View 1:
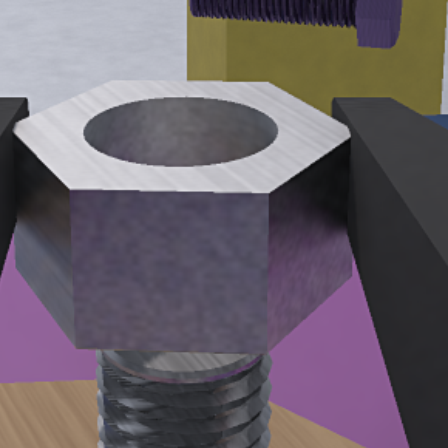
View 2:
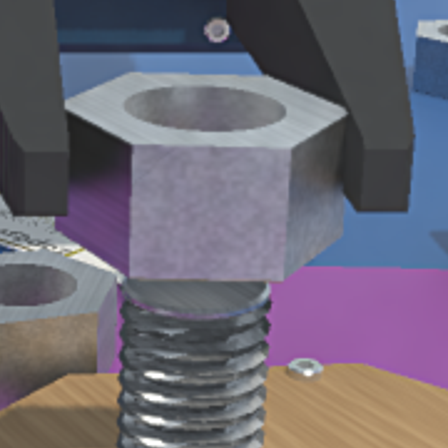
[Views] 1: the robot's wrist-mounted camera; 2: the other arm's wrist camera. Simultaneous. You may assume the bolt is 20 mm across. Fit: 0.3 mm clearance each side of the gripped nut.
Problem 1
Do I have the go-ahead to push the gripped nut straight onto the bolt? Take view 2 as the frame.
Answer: Yes. It's lined up and straight, so push it straight on.
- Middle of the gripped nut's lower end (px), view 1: [182, 274]
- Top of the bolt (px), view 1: [183, 326]
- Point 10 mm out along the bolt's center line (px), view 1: [183, 244]
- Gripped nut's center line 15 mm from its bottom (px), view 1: [180, 146]
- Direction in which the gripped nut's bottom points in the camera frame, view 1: [0.01, 0.96, 0.28]
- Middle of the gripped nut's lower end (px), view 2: [199, 234]
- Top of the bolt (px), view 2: [196, 281]
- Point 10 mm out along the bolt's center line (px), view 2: [199, 208]
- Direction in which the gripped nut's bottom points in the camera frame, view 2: [-0.04, 0.95, 0.32]
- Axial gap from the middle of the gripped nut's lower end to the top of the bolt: 6.4 mm
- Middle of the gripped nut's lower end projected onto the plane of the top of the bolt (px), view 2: [197, 281]
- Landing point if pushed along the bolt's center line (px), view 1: [182, 326]

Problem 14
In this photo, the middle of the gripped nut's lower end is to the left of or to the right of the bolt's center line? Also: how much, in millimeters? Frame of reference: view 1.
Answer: Left, 0.1 mm

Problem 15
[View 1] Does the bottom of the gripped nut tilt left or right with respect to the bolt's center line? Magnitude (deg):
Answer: 0°
